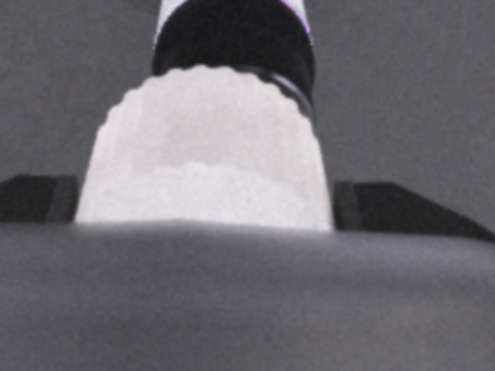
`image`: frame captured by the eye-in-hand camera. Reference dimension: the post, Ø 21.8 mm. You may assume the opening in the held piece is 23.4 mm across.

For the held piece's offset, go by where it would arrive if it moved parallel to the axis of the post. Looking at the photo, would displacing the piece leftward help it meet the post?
No
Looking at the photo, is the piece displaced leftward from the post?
Yes
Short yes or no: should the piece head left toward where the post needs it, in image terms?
No
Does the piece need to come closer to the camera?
No.
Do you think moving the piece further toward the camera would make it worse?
Yes
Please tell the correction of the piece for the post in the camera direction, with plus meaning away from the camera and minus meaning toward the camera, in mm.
+1 mm
